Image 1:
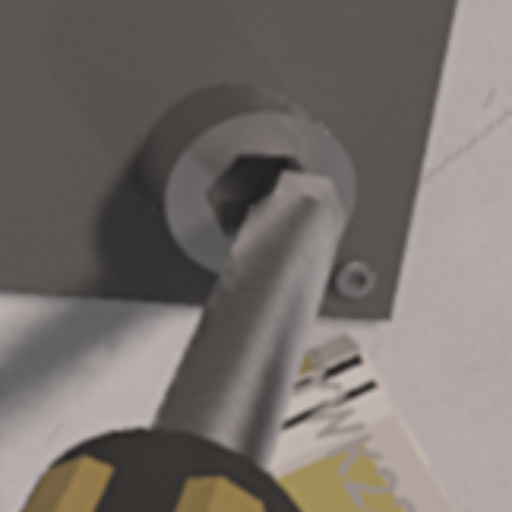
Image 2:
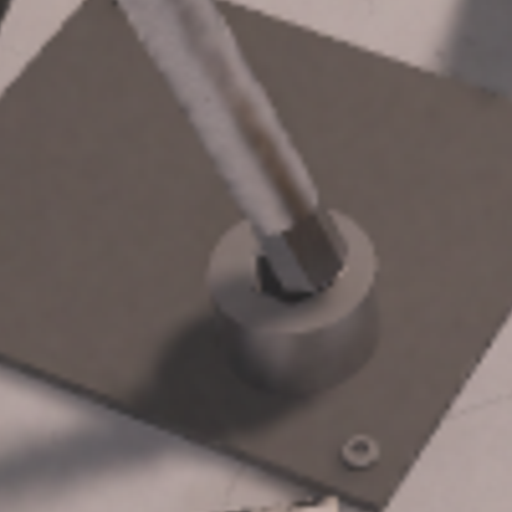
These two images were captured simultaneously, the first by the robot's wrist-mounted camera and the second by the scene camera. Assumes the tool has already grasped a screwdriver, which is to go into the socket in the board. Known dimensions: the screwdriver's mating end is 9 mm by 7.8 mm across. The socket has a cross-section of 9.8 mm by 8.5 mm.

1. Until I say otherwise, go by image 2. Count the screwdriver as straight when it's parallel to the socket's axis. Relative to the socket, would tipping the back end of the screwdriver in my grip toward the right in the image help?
Yes
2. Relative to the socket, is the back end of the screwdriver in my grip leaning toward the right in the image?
No
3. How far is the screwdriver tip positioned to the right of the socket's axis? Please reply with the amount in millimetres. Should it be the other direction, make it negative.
3.0
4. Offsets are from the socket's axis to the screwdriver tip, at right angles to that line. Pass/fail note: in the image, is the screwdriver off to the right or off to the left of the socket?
Off to the right
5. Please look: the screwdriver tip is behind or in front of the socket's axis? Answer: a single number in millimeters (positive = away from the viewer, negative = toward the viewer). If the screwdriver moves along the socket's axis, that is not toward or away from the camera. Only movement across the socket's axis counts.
-2.4
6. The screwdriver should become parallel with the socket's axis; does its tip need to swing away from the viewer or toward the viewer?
Away
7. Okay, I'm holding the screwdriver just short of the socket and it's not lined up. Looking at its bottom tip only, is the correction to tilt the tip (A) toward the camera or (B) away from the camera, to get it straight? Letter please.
B
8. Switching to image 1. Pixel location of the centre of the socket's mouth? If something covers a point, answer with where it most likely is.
[259, 197]
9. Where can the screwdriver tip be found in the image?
[301, 206]
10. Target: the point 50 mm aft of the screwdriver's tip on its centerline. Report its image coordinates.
[239, 367]
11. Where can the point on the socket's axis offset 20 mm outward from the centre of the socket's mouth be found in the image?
[322, 263]
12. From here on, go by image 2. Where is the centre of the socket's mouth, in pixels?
[292, 267]
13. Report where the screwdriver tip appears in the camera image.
[318, 270]
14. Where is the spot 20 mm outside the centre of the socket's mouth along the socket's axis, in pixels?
[278, 154]
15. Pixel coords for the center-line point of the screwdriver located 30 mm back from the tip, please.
[209, 77]
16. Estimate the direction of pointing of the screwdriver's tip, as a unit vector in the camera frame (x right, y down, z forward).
[0.34, 0.79, 0.50]
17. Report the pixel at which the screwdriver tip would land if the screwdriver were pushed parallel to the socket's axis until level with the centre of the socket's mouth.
[319, 279]
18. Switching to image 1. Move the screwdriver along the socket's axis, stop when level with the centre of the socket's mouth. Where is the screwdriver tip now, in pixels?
[296, 201]
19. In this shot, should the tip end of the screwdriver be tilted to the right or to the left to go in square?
It should be tilted to the left.
